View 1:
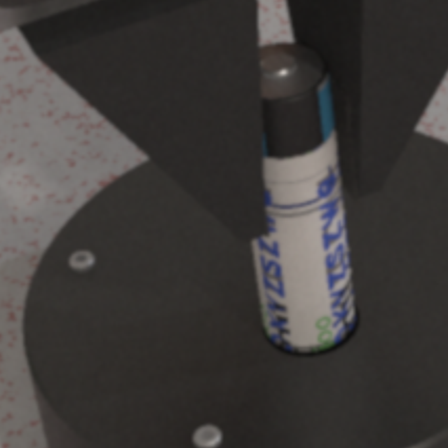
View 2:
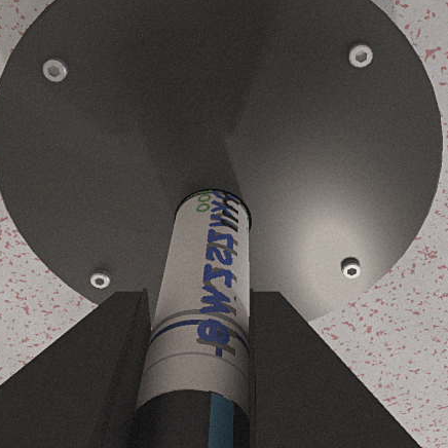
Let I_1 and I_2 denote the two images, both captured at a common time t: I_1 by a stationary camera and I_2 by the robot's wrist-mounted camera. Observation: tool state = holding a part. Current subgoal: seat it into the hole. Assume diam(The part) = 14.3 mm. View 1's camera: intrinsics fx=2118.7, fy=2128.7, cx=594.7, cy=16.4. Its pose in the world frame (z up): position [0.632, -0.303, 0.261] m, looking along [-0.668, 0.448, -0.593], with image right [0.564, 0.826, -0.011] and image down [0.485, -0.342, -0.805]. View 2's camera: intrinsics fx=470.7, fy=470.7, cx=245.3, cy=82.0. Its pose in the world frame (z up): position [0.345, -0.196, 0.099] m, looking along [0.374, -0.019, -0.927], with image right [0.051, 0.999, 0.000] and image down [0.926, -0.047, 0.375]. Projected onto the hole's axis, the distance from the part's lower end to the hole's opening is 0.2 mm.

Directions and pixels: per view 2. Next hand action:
It's lined up and straight, so push it straight in.
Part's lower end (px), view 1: (309, 319)
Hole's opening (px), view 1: (311, 322)
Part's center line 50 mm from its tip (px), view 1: (278, 70)
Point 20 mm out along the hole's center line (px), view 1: (299, 227)
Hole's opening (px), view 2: (212, 221)
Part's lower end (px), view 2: (212, 219)
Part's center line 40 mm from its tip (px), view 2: (190, 436)
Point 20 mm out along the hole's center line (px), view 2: (204, 302)
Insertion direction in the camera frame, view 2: [0.00, -0.37, 0.93]
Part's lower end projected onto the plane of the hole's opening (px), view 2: (212, 219)
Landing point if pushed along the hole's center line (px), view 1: (309, 320)

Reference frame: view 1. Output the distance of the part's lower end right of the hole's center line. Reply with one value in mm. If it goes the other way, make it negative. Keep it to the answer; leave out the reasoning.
0
